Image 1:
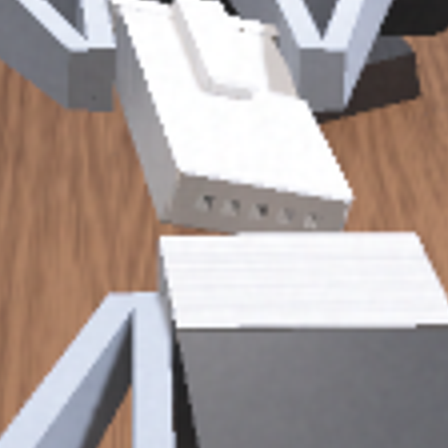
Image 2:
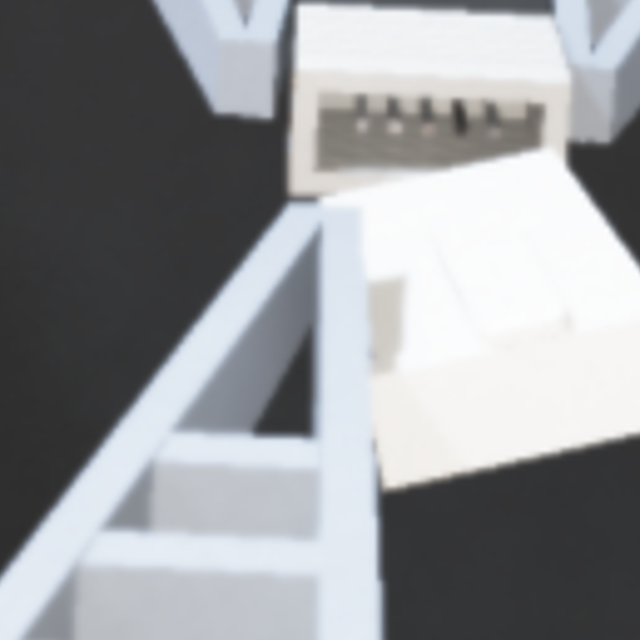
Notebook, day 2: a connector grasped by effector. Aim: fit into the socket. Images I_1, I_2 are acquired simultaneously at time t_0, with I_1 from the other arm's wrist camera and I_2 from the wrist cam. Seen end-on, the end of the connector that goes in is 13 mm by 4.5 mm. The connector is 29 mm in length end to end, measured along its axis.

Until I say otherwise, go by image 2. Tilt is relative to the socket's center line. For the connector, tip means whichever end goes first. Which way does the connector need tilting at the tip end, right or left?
Right
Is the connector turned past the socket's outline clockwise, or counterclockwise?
counterclockwise
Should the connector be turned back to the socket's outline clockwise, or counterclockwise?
clockwise
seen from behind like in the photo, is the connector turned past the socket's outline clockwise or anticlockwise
anticlockwise
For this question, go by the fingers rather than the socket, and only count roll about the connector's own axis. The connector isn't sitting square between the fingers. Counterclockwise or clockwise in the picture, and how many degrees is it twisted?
Counterclockwise, 14°
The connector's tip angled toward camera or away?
away
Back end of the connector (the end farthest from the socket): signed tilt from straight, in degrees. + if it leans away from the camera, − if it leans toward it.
-5°
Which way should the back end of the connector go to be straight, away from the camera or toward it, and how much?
Away from the camera, 5 degrees.
